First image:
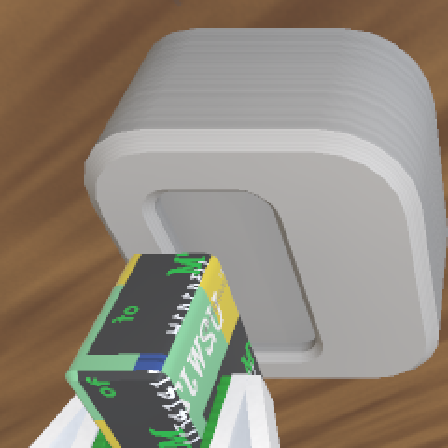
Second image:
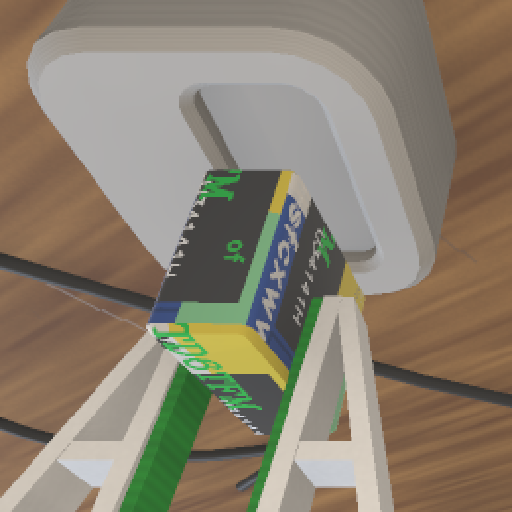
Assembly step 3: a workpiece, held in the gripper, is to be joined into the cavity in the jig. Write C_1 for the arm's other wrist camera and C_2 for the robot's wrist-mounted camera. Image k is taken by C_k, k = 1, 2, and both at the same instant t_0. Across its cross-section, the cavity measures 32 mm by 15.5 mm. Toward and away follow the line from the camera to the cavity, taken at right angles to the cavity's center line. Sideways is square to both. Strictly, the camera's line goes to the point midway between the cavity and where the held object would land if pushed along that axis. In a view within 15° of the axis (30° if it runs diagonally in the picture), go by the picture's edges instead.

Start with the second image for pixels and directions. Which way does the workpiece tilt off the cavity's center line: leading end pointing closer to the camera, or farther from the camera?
Closer
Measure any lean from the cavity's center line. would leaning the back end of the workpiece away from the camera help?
no
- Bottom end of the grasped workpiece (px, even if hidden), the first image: (208, 331)
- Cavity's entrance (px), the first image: (241, 287)
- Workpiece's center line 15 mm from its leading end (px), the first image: (175, 414)
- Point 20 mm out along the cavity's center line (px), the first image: (206, 399)
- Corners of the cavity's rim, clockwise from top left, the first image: (142, 197), (264, 197), (319, 357), (224, 357)
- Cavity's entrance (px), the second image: (292, 190)
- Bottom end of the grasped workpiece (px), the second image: (295, 239)
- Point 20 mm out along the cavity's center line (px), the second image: (248, 309)
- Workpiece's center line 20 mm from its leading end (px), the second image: (254, 380)
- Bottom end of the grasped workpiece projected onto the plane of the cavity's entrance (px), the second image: (311, 191)
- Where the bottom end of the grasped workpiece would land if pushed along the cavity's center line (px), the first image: (223, 286)
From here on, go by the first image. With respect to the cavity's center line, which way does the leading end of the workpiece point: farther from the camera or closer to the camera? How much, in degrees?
Farther, 5.2°
